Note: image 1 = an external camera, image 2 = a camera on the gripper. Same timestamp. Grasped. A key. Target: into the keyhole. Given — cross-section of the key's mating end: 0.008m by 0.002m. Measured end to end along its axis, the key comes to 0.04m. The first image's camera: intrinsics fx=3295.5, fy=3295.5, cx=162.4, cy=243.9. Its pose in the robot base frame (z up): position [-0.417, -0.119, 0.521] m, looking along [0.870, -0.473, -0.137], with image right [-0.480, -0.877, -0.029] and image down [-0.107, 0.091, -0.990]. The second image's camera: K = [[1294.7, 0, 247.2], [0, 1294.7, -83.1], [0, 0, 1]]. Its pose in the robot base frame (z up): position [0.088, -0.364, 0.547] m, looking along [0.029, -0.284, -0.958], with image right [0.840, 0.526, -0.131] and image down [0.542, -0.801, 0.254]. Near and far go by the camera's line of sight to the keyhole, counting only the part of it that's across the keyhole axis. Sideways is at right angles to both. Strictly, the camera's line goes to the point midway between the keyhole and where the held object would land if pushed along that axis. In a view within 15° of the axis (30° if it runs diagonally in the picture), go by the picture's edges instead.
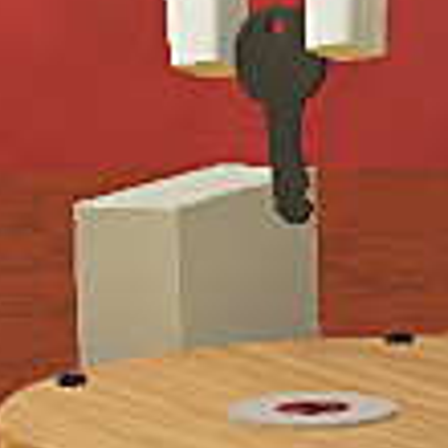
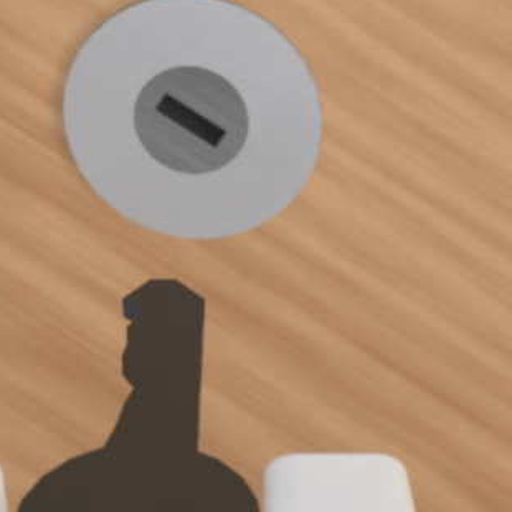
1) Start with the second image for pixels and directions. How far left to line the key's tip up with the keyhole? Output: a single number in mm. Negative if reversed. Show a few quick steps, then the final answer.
Tip at (163, 287), keyhole at (190, 120)
Gap along the axis ≈ 34.1 mm
Pushed straight in, it lands at (218, 137)
Its miss has a component of 31.8 px right
Scale that way ≈ 8.36 px/mm
Offset = 31.8 / 8.36 = 3.8 mm
Answer: +3.8
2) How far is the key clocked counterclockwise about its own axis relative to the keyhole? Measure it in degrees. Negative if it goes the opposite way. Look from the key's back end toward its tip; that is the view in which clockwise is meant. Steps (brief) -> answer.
Across its tip, its midline runs from (150, 287) to (175, 287)
Matched to the keyhole, that would run from (152, 282) to (174, 293)
So it's rolled about 32° counterclockwise
Answer: +32
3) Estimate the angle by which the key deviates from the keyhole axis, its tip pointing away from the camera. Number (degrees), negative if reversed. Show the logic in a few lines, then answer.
If it were straight, the key would be seen about 33° from end-on
It's seen about 36° from end-on
Its back end leans 36 - 33 = 3° away from the camera, so its tip points toward the camera
Answer: -3
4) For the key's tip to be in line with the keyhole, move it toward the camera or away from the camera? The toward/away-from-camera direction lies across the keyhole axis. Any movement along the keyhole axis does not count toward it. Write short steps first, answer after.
The second image: tip at (163, 287), keyhole at (190, 120)
The first image: tip at (298, 224), keyhole at (313, 407)
Let g be the gap along the axis, d the offset away from the second image's camera, and s the offset to the right in the second image
s ≈ 3.8 mm
In the second image it looks 15.4 mm out along the axis: 0.43 g + 0.9 d - 0.03 s = 15.4
In the first image it looks 34.1 mm out along the axis: 0.98 g + 0.13 d + 0.14 s = 34.1
Solving: g = 34.1 mm, d = 0.9 mm
Answer: toward
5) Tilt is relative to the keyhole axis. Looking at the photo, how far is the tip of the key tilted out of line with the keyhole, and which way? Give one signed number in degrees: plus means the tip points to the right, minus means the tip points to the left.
-9°
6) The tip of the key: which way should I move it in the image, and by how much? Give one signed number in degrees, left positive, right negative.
-9°
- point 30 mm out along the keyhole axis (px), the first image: (309, 248)
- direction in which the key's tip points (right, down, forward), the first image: [0.10, 0.99, 0.00]
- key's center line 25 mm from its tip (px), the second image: (143, 486)
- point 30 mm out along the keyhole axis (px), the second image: (137, 244)
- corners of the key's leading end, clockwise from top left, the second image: (150, 279), (175, 279), (176, 296), (150, 296)
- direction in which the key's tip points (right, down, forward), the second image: [0.00, -0.34, 0.94]
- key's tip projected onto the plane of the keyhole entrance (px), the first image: (302, 404)
